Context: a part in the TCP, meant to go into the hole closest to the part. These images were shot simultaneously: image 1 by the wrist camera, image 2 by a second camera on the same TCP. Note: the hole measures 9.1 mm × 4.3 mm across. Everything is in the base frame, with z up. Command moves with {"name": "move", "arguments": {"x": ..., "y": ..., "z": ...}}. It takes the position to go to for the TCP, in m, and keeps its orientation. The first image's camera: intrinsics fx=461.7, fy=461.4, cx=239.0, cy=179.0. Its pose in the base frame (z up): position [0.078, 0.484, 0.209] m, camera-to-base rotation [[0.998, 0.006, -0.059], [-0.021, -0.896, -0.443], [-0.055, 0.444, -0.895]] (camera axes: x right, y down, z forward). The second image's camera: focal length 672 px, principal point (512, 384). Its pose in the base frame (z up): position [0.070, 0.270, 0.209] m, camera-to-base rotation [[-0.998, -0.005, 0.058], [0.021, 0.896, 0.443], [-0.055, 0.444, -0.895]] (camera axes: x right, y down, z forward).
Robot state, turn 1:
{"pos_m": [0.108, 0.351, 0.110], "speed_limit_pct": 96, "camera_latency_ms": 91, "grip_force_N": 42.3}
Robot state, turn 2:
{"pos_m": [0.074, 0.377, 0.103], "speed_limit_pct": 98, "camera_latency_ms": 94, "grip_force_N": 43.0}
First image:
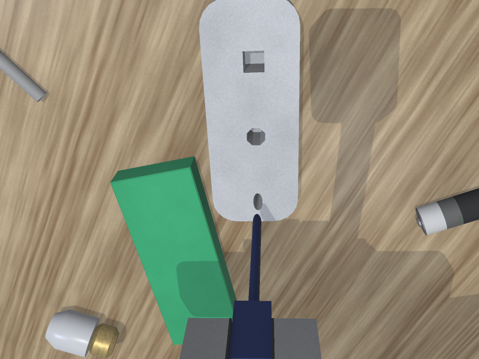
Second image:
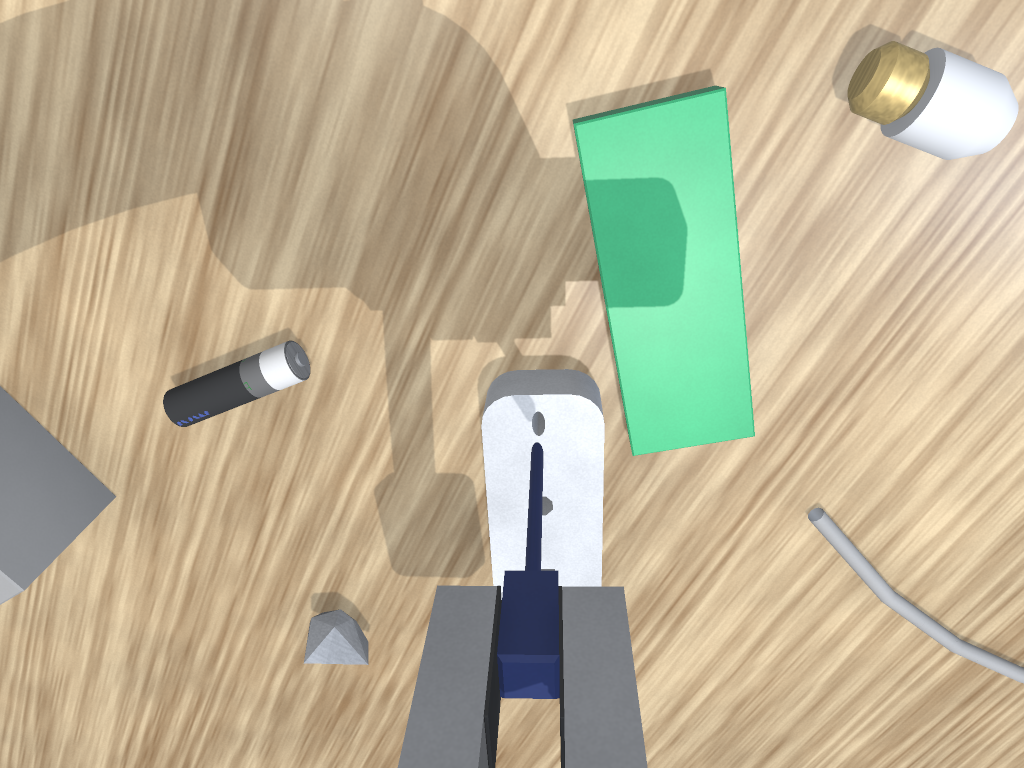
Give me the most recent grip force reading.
43.0 N
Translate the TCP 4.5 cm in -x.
{"name": "move", "arguments": {"x": 0.029, "y": 0.377, "z": 0.103}}
